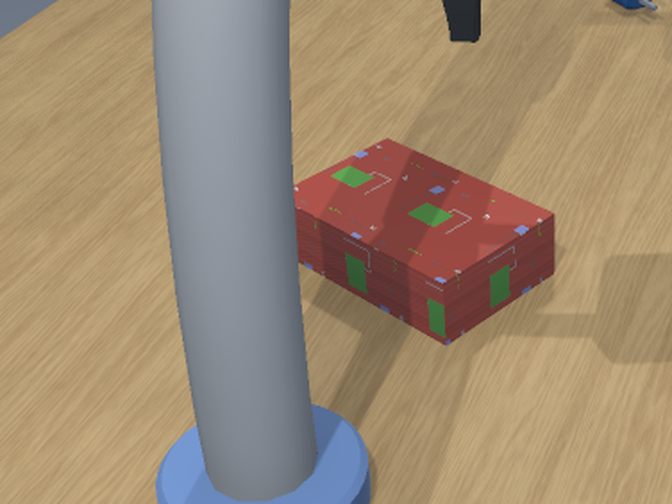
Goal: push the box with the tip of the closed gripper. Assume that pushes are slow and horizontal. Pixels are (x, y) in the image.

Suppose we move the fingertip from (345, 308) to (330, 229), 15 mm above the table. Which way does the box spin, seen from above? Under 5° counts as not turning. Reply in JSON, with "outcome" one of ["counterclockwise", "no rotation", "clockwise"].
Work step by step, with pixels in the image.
In the image, it goes mostly up.
The center of mass is at (414, 234). Projected to the push's height, it's at (415, 241).
The push's line passes left of the center of mass.
Pushing up, left of the center of mass, turns it clockwise.
Answer: {"outcome": "clockwise"}
